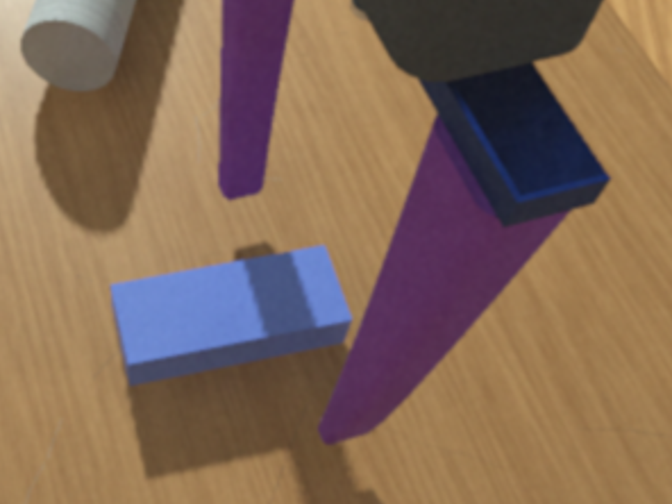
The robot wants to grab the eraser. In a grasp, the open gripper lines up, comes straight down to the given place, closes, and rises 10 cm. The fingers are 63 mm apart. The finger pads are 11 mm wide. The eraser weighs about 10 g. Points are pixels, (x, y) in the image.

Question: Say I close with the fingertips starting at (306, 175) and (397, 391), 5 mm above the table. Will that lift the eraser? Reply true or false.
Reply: false
